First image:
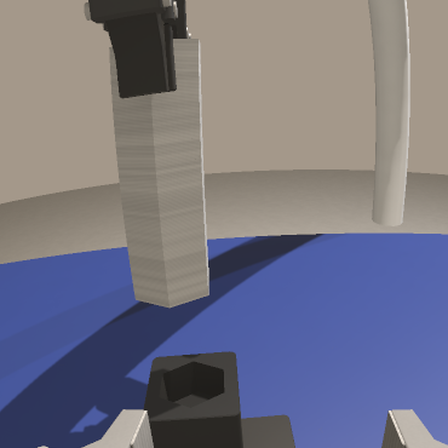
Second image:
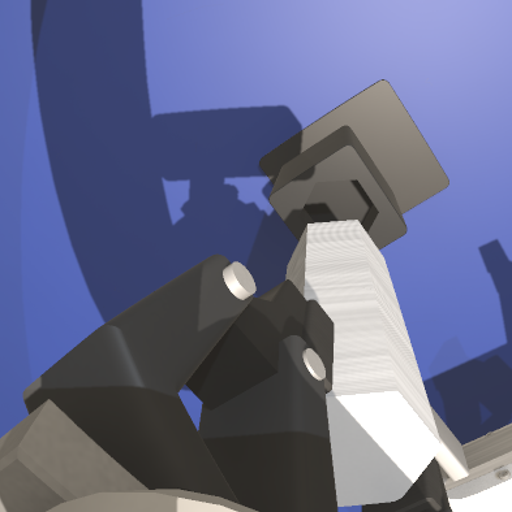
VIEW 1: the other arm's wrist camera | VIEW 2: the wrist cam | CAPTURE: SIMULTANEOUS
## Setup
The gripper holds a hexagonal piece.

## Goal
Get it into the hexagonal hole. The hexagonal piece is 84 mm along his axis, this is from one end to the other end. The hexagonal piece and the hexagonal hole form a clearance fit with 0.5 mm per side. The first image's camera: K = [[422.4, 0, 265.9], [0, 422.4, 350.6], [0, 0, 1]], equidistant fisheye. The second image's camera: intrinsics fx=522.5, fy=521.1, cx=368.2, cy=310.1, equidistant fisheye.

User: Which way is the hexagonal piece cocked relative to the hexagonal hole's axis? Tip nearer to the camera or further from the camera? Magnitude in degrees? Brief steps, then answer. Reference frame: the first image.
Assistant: If it were straight, the hexagonal piece would be seen about 65° from end-on
It's seen about 64° from end-on
Its back end leans 65 - 64 = 1° nearer to the camera, so its tip points further from the camera
So: further, 1°
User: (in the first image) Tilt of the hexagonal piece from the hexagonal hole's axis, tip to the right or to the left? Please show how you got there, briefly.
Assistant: Tip at [173, 287]
50 mm back along its center line: [161, 148]
If it were straight, that would be at [156, 148]
The difference has a component of 4.5 px to the right
At about 3.17 px/mm, that's 4.5 / 3.17 = 1.4 mm
Its back end leans asin(1.4 / 50) = 2° that way, so its tip points to the left
So: left
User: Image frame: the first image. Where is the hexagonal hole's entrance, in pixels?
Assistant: [192, 383]
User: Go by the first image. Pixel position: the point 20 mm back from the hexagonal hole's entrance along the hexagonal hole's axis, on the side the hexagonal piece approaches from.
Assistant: [185, 343]
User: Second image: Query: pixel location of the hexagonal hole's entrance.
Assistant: [338, 214]
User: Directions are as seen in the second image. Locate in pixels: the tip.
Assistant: [335, 261]
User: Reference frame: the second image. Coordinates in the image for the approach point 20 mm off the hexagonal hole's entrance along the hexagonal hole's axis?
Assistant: [339, 232]
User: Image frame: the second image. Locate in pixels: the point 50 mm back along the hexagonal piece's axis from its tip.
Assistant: [343, 348]
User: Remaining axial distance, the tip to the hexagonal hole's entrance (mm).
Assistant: 44.1 mm
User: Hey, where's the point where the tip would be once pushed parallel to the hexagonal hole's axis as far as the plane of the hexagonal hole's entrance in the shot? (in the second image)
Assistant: [335, 216]
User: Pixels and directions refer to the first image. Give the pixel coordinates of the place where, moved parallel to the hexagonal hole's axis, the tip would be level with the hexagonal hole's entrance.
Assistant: [188, 383]
